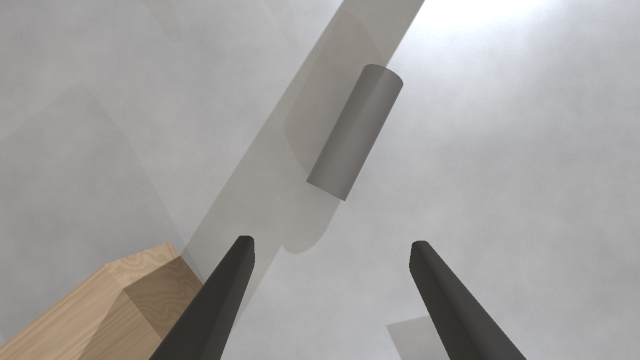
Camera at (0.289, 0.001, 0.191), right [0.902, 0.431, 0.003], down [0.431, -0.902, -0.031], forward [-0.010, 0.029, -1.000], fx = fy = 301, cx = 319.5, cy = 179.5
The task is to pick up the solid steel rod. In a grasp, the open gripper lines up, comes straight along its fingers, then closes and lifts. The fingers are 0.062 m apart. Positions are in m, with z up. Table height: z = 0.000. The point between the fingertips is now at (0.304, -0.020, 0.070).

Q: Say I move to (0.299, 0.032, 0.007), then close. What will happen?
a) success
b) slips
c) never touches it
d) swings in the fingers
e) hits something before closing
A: a
